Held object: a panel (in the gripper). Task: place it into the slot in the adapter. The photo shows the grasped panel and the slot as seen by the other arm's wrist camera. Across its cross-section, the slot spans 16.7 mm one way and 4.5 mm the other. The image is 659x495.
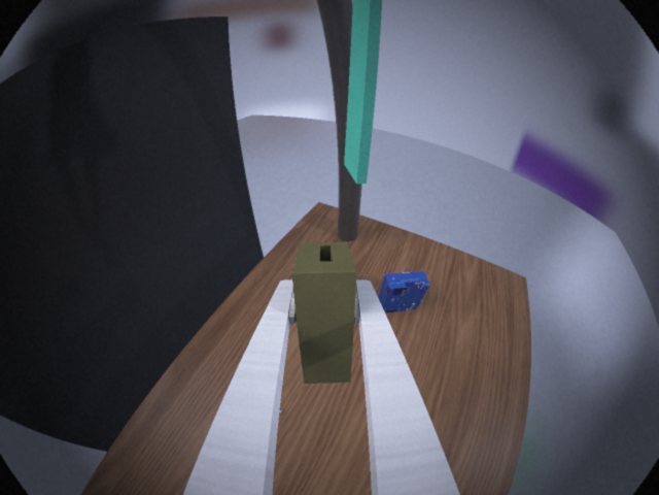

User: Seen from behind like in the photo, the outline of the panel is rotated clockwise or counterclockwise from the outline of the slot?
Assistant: counterclockwise
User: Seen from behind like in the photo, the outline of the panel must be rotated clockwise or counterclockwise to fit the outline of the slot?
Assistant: clockwise
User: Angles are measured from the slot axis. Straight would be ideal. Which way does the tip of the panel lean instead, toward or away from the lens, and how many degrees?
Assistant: Away from the lens, 20.3°
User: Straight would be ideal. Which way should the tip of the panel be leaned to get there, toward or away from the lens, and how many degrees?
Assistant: Toward the lens, 20.3°
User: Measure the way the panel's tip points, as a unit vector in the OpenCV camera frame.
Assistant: [-0.03, 0.74, 0.67]
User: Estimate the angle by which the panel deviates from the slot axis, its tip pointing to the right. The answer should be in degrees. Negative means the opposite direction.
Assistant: -2.9
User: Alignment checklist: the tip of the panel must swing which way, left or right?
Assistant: right
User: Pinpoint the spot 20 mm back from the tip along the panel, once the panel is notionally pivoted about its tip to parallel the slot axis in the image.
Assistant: (354, 108)
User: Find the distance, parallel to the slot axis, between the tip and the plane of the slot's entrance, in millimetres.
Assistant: 30.7 mm
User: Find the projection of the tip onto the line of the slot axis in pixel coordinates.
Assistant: (324, 172)
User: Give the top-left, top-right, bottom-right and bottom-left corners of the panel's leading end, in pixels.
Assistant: (344, 164), (352, 164), (366, 184), (356, 184)
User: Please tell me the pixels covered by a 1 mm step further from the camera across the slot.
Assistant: 0.9
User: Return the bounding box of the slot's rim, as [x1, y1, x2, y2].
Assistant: [319, 245, 332, 261]
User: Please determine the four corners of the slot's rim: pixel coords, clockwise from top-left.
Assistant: (320, 245), (330, 245), (332, 261), (319, 261)
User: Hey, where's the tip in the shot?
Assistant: (354, 173)
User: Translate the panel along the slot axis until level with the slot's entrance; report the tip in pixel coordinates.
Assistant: (352, 267)
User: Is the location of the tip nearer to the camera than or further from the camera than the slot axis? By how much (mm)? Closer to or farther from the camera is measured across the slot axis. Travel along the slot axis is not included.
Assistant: 13.8 mm nearer
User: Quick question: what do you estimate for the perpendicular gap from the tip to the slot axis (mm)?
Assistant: 16.8
